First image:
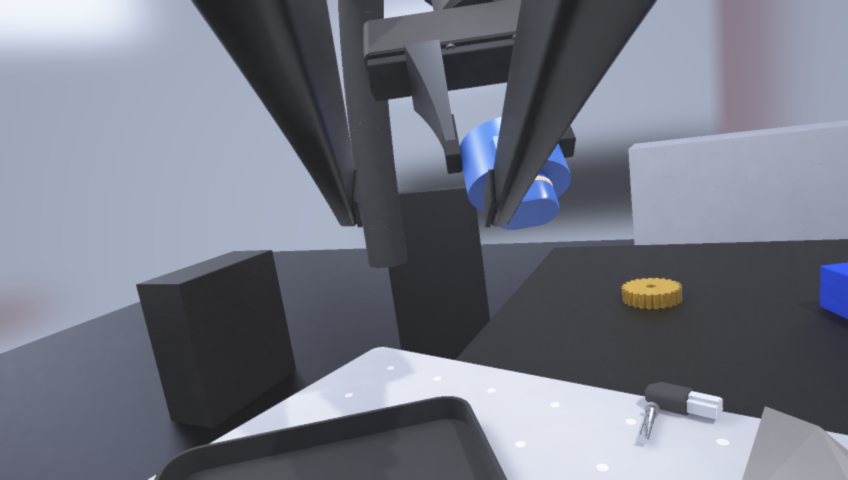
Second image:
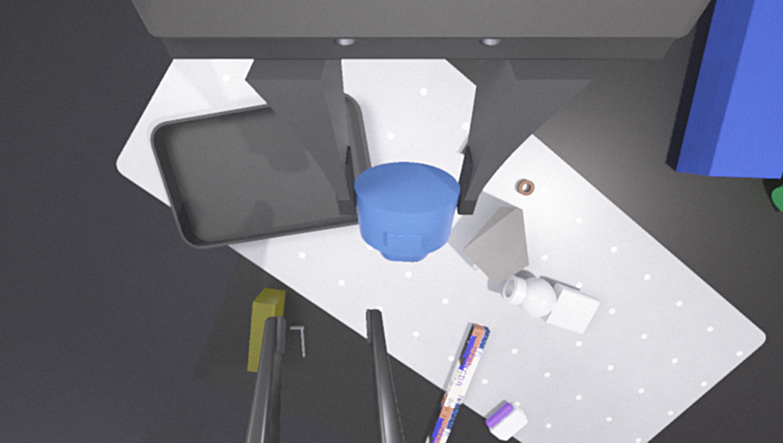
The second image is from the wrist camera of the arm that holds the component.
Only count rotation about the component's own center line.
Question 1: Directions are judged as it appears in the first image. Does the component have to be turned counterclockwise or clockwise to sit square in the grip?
clockwise
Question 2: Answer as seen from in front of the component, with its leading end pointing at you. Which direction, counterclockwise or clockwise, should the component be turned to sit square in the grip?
clockwise
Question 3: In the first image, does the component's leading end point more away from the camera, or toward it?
toward
